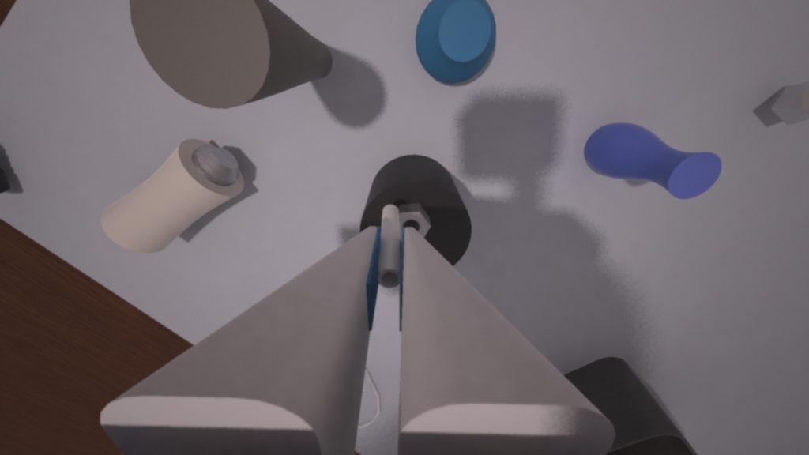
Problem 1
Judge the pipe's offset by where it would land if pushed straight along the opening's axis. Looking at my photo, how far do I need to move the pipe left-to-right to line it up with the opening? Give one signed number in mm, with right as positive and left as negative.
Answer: +9 mm

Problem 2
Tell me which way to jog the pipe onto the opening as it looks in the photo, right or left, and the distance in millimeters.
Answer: Right, 9 millimeters

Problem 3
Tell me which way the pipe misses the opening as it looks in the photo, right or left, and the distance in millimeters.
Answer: Left, 9 millimeters

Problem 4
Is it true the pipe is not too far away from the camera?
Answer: Yes

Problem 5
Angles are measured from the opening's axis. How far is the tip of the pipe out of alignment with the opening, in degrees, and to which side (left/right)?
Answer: 2 degrees, left
